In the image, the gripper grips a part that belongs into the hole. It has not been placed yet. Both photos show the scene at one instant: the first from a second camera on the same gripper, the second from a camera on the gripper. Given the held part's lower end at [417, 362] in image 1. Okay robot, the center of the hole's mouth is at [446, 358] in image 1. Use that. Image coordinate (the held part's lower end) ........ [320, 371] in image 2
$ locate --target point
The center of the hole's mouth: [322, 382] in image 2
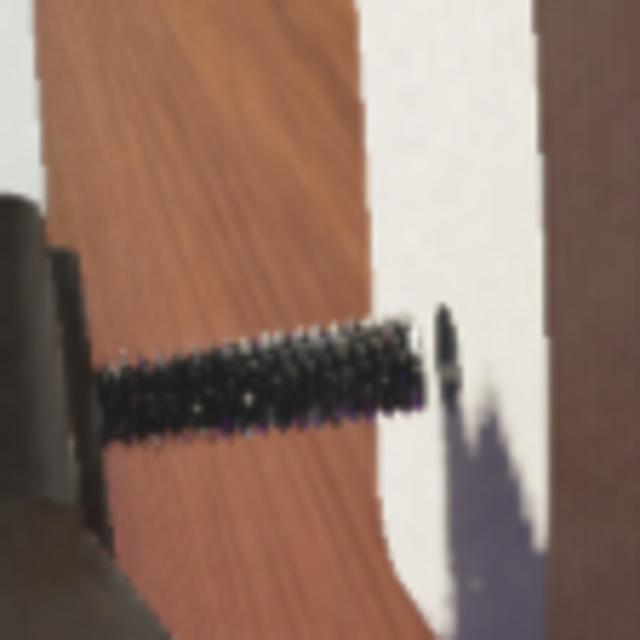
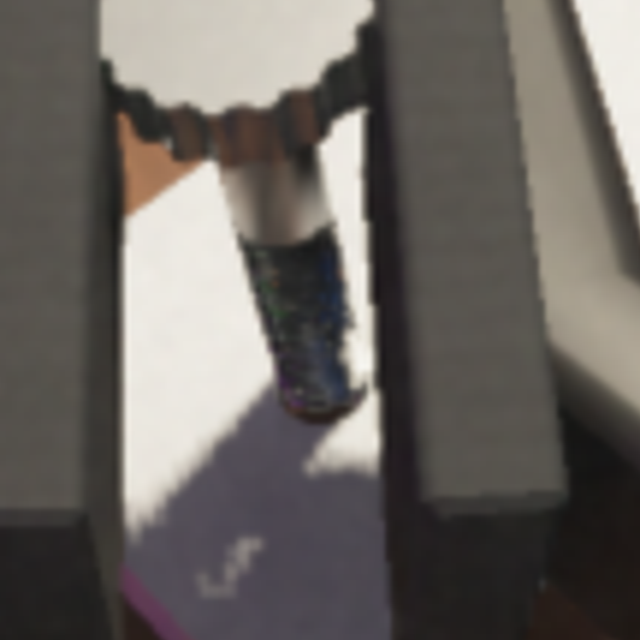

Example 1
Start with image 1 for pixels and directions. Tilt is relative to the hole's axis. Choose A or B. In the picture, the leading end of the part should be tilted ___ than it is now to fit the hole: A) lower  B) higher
A

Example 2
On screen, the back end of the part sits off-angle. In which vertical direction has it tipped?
Down

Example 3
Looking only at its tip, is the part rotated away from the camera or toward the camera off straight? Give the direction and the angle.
Toward the camera, 3°

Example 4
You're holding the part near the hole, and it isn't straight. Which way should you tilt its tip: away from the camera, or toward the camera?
away
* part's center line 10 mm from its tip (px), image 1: [199, 394]
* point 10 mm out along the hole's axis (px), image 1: [229, 381]
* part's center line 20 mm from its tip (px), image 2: [272, 173]
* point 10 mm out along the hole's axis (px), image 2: [314, 293]
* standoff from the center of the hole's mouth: 1.4 mm
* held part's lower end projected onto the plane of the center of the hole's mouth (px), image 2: [321, 383]
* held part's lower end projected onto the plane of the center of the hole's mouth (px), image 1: [446, 359]
